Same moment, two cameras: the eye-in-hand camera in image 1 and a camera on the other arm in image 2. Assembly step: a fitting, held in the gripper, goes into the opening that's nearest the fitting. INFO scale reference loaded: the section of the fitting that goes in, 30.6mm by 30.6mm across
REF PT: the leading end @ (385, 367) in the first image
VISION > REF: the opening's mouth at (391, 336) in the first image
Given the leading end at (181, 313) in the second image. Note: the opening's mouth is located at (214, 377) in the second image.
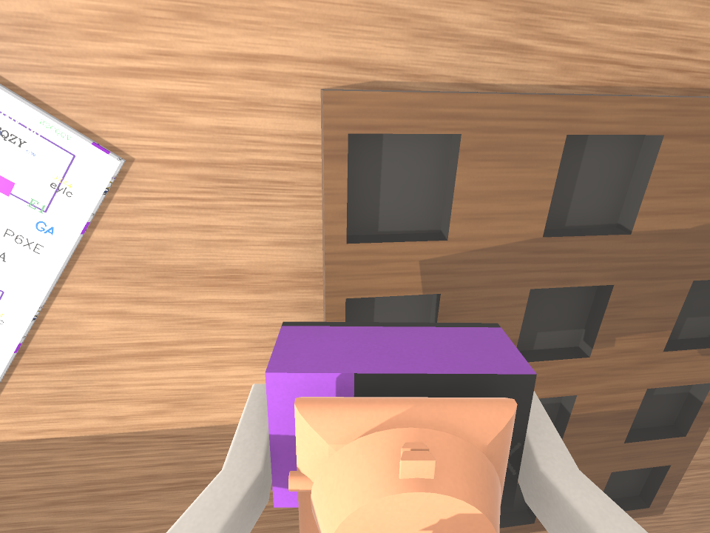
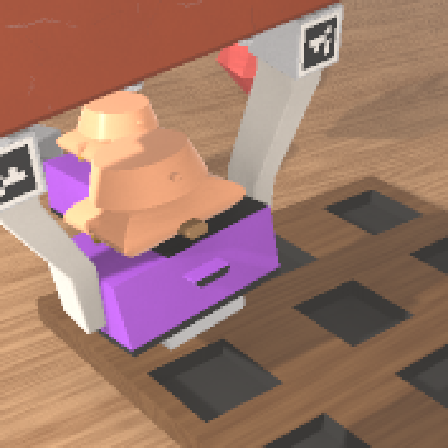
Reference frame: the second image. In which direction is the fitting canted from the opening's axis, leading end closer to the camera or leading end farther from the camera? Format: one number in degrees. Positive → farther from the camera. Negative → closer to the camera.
-1.2
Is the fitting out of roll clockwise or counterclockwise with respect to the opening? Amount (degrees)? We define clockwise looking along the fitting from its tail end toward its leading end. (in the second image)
0.0 deg
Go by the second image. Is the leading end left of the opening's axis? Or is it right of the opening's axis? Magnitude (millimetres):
10.9 mm left
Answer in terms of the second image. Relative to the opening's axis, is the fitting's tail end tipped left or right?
left
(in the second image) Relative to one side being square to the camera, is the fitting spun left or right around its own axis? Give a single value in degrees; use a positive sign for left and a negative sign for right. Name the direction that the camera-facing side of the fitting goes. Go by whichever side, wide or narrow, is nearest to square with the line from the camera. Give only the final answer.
-28.4
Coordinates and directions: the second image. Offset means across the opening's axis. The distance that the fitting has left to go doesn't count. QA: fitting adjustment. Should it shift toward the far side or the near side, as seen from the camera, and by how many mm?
Near side, 1.5 mm
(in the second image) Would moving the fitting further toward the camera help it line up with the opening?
Yes
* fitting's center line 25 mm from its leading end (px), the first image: (394, 424)
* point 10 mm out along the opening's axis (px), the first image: (397, 353)
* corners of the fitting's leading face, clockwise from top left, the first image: (337, 323), (437, 324), (430, 408), (337, 407)
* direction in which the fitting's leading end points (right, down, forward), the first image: [-0.01, -0.32, 0.95]
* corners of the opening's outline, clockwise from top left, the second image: (146, 372), (223, 337), (283, 382), (205, 422)
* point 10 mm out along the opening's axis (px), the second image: (214, 354)
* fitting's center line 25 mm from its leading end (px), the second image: (164, 246)
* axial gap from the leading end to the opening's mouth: 26.1 mm
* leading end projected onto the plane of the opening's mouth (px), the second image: (183, 375)
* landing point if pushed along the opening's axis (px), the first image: (370, 320)
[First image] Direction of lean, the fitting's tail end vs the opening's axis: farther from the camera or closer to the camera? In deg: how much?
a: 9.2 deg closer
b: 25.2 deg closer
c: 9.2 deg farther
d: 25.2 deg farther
a
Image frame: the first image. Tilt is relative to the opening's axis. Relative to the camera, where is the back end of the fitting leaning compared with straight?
Toward the camera
